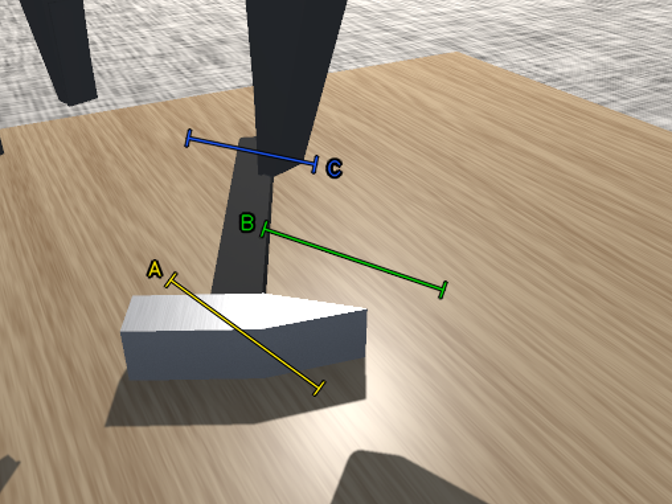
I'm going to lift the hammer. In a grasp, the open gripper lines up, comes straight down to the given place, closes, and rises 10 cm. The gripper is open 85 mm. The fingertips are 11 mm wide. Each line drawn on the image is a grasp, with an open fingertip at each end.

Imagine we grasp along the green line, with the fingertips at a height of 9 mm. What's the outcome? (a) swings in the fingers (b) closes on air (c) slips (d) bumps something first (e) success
d
